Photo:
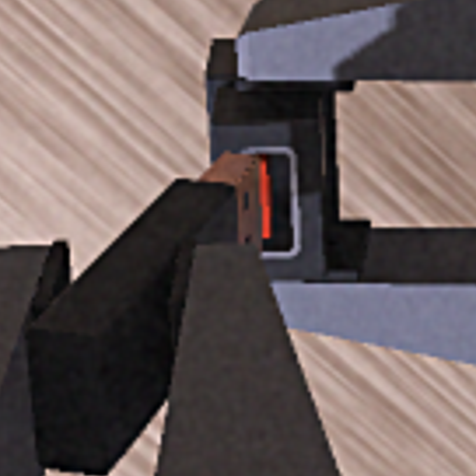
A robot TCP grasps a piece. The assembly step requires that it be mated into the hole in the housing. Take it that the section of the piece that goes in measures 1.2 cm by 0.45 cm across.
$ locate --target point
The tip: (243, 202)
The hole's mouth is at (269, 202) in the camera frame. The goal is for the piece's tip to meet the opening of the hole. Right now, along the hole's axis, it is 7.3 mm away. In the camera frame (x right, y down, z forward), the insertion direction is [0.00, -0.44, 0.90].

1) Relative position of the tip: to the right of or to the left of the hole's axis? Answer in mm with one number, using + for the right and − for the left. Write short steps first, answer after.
Tip at (243, 202), hole at (269, 202)
Gap along the axis ≈ 7.3 mm
Pushed straight in, it lands at (246, 179)
Its miss has a component of 25.7 px to the left
Scale that way ≈ 8.43 px/mm
Offset = 25.7 / 8.43 = 3.0 mm
Answer: -3.0
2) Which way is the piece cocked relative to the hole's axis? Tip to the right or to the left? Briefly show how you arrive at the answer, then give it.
Tip at (243, 202)
30 mm back along its center line: (147, 312)
If it were straight, that would be at (228, 318)
The difference has a component of 81.5 px to the left
At about 10.07 px/mm, that's 81.5 / 10.07 = 8.1 mm
Its back end leans asin(8.1 / 30) = 16° that way, so its tip points to the right
Answer: Right
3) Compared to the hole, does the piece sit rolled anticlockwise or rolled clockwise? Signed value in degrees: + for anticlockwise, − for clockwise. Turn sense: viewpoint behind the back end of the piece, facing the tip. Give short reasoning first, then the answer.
Across its tip, its midline runs from (225, 200) to (262, 204)
Matched to the hole, that would run from (225, 201) to (262, 203)
So it's rolled about 2° clockwise
Answer: -2
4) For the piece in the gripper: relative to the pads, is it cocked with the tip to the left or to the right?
Right
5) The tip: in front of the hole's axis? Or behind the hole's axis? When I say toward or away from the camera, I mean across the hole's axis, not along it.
In front
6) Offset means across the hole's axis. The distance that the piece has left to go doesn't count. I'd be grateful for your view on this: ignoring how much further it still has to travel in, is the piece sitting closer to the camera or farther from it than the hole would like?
closer
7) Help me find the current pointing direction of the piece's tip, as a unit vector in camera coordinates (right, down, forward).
[0.27, -0.42, 0.87]
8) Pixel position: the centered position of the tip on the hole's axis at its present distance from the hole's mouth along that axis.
(267, 226)
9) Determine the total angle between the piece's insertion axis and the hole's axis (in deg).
16
